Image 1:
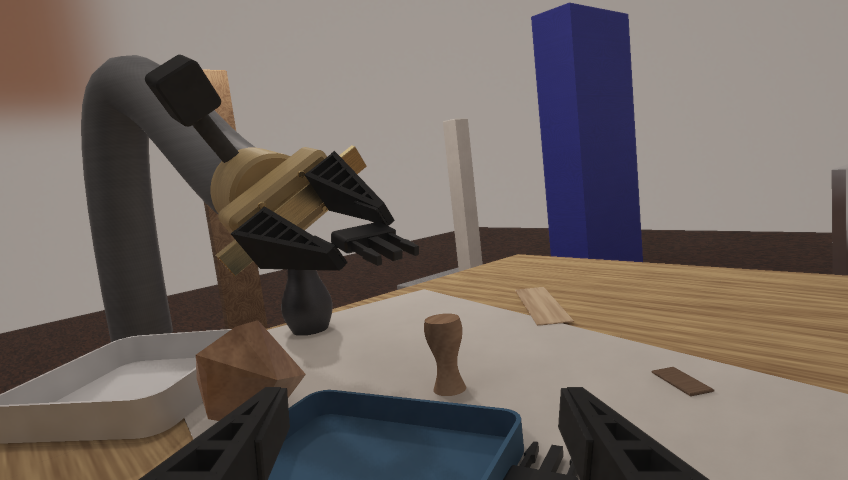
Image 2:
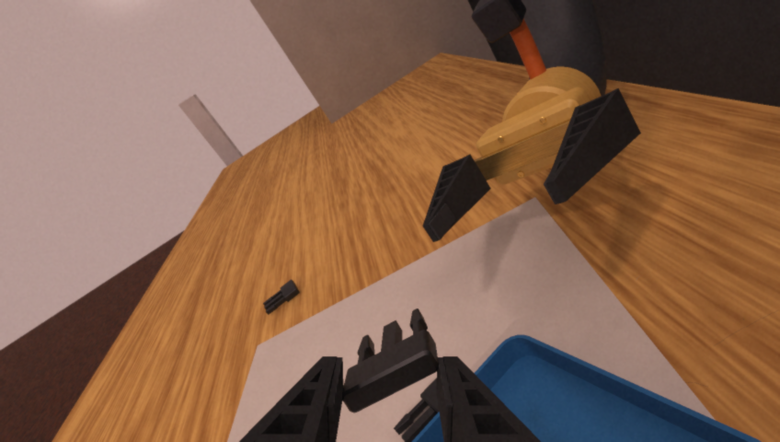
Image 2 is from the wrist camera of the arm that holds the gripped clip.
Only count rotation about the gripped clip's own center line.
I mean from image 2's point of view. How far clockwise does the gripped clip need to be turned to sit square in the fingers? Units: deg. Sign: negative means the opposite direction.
30

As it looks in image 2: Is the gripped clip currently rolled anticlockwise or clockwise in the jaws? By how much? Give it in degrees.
anticlockwise, 30 degrees

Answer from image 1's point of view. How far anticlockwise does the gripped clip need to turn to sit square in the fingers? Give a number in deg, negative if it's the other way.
30

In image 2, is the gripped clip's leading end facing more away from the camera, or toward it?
away

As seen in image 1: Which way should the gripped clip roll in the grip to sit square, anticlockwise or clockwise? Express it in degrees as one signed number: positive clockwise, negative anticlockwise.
-30
